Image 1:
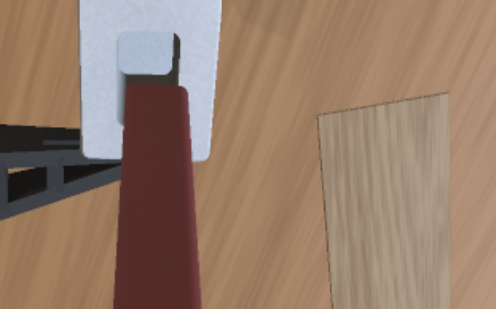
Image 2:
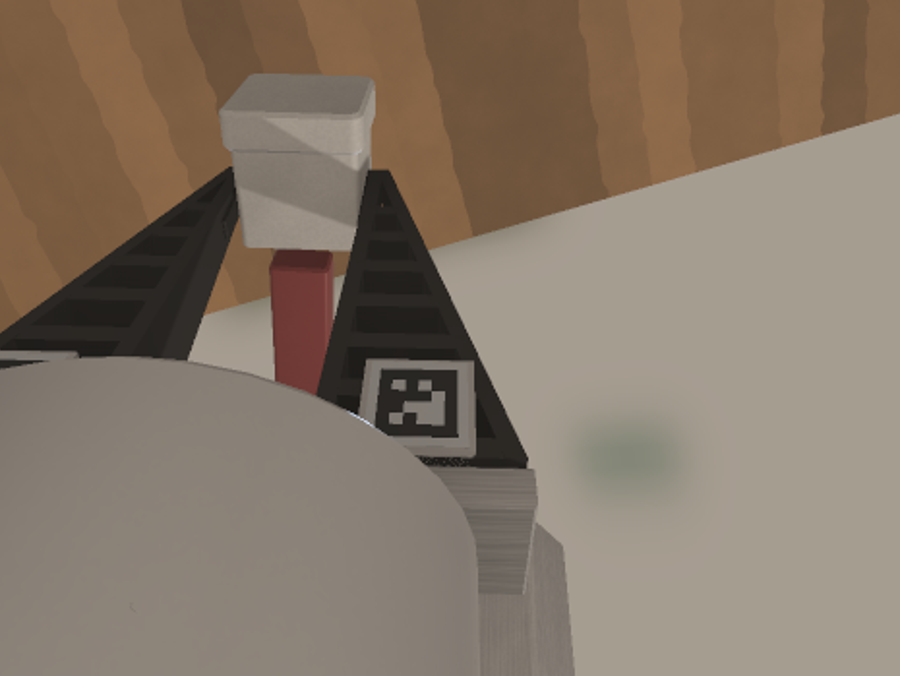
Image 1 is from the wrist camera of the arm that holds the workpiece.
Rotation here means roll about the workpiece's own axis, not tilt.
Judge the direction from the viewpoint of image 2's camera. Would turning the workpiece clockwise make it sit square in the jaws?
yes

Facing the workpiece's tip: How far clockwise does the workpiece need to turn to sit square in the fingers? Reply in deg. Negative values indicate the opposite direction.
+3
